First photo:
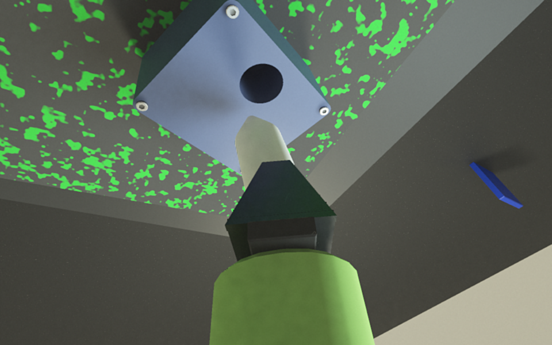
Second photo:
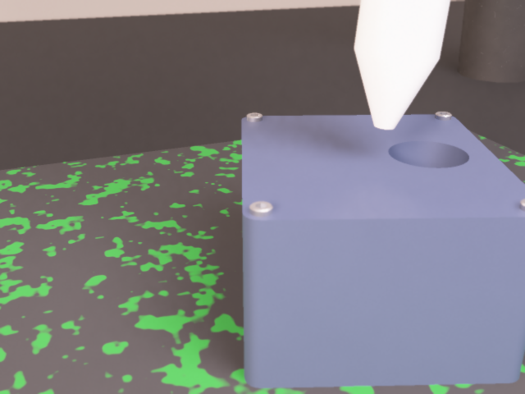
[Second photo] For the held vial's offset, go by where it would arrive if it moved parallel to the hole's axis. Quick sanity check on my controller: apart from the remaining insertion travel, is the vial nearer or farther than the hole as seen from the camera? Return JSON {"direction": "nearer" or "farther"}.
{"direction": "nearer"}

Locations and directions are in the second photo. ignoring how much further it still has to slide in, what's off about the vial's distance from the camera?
it's too close

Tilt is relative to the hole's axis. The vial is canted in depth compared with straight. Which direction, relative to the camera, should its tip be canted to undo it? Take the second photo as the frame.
Away from the camera

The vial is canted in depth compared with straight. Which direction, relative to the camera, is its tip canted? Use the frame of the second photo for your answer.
Toward the camera

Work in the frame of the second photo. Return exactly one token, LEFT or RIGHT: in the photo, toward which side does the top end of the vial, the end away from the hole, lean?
RIGHT

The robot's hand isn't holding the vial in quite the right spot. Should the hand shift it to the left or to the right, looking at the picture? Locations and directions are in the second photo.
It should shift it to the right.

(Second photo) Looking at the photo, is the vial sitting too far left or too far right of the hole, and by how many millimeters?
Too far left, 16.0 mm

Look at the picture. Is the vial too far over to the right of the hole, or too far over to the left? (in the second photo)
left
